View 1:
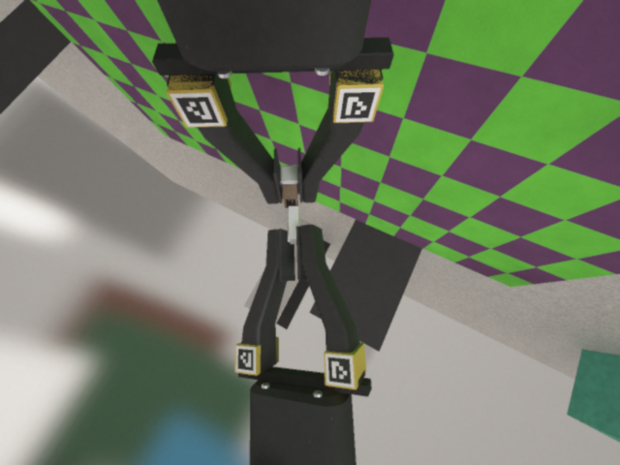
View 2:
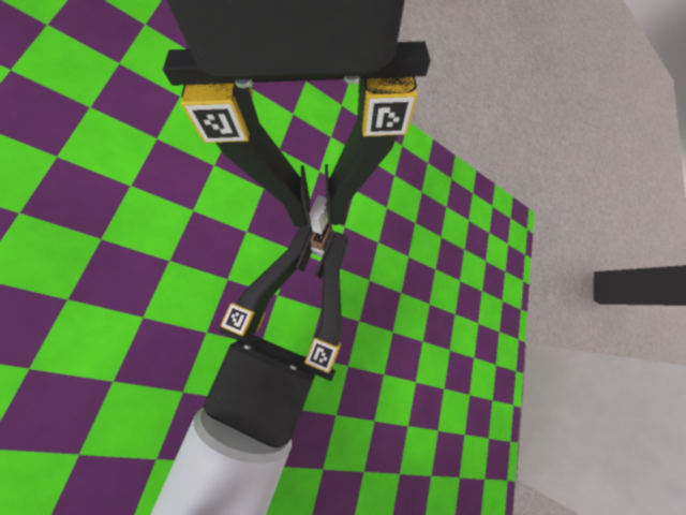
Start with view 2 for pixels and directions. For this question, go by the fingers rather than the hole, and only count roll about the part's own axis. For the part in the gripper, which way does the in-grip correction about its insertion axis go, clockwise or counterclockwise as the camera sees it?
counterclockwise
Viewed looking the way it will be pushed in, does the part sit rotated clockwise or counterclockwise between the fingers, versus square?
clockwise
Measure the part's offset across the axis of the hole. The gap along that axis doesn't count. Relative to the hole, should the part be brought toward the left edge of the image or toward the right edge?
It should be brought toward the left edge.
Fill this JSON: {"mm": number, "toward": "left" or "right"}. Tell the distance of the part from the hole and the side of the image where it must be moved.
{"mm": 1.3, "toward": "left"}
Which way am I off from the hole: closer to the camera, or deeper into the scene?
Deeper into the scene.
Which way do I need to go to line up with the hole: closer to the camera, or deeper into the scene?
Closer to the camera.
